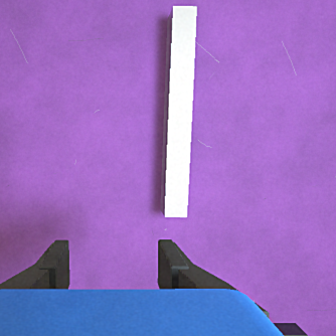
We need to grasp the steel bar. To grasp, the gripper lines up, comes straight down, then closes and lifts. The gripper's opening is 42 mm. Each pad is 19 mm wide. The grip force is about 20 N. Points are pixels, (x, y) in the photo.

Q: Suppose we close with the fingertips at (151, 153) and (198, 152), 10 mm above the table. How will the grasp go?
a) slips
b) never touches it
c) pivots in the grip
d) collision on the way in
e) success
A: e
